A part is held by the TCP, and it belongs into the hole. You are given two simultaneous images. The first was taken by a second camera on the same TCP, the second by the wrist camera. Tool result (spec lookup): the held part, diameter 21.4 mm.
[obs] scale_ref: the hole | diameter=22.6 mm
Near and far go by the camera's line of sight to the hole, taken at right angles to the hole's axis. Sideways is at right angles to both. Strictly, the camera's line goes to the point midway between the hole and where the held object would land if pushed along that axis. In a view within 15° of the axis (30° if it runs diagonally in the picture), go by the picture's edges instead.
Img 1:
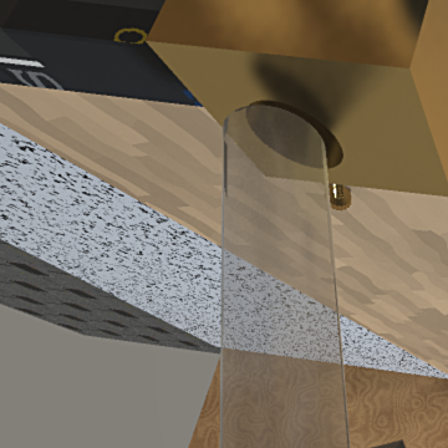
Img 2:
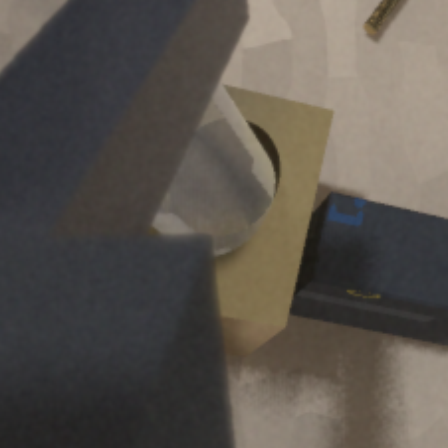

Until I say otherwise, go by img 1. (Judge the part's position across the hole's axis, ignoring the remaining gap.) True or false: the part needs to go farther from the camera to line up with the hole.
True

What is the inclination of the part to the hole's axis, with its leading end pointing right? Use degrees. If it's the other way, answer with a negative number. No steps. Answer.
-13.6

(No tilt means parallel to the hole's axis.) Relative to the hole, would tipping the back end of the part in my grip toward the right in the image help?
No

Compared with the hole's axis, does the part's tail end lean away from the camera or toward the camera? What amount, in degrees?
15.0 degrees toward

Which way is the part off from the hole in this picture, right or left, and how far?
Left, 3.6 mm

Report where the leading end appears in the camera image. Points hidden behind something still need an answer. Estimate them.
(276, 141)

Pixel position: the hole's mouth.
(296, 137)

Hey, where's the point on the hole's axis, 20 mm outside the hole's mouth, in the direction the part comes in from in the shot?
(273, 202)

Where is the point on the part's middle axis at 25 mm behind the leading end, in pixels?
(279, 225)

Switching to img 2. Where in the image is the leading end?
(221, 195)

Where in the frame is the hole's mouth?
(226, 174)

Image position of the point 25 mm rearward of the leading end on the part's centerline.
(187, 157)

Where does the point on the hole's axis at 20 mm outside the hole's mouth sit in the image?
(239, 145)

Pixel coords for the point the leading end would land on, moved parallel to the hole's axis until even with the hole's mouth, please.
(217, 202)

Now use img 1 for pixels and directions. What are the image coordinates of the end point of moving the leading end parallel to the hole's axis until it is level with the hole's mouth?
(284, 120)
